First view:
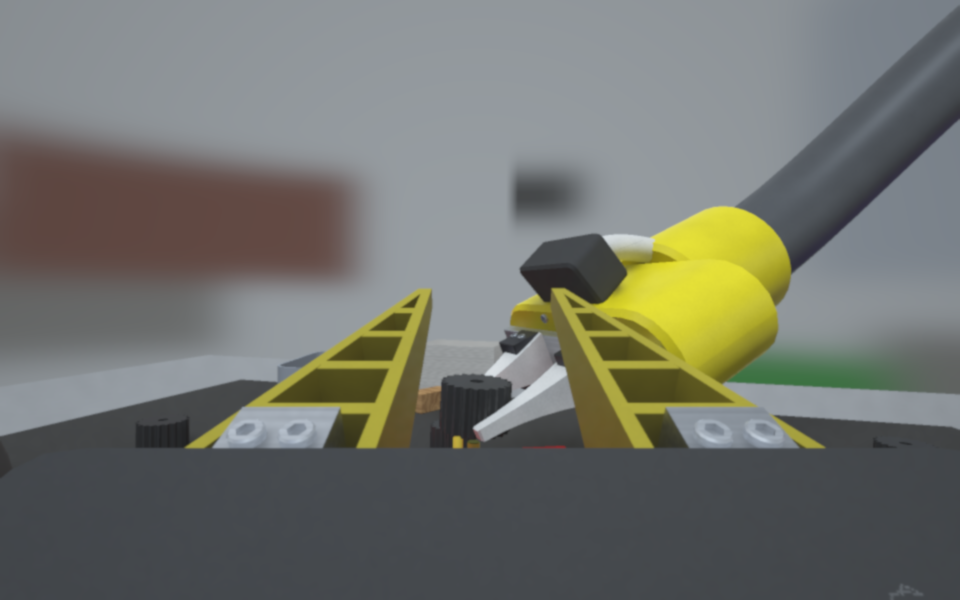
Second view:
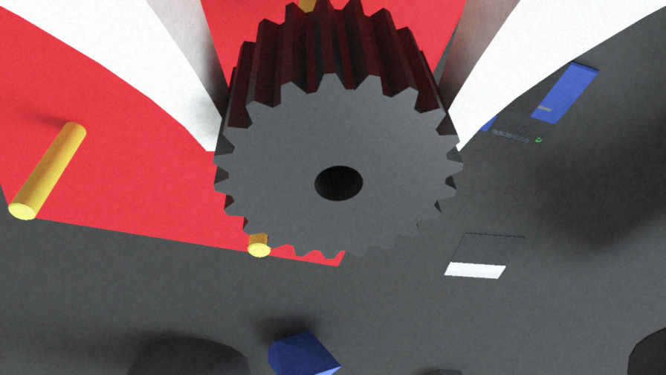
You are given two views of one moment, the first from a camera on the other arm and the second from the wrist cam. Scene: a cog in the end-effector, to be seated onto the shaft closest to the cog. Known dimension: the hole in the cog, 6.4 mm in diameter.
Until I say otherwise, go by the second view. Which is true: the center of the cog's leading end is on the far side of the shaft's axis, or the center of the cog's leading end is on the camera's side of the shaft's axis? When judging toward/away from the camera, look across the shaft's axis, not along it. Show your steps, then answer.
The second view: leading end at (330, 94), shaft at (308, 62)
The first view: leading end at (474, 427), shaft at (473, 441)
Let g be the gap along the axis, d the offset away from the second view's camera, and s the offset to the right in the second view
s ≈ 4.0 mm
In the second view it looks 4.8 mm out along the axis: 0.5 g + 0.87 d - 0.04 s = 4.8
In the first view it looks 5.9 mm out along the axis: 0.95 g - 0.11 d - 0.28 s = 5.9
Solving: g = 7.5 mm, d = 1.4 mm
Final answer: far side
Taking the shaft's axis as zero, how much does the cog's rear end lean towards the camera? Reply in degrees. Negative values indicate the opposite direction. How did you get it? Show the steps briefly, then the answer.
Leading end at (330, 94)
20 mm back along its center line: (337, 175)
If it were straight, that would be at (330, 178)
The difference has a component of 2.9 px towards the camera
At about 5.38 px/mm, that's 2.9 / 5.38 = 0.5 mm
Its rear end leans asin(0.5 / 20) = 1° that way, so its leading end points away from the camera
Final answer: 1
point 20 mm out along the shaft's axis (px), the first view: (474, 398)
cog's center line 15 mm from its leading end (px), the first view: (476, 395)
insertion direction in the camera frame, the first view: [-0.01, 1.00, 0.01]
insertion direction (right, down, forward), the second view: [0.00, -0.71, 0.70]
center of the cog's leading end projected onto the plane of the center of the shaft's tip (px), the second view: (330, 70)
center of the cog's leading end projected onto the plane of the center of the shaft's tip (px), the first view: (474, 444)
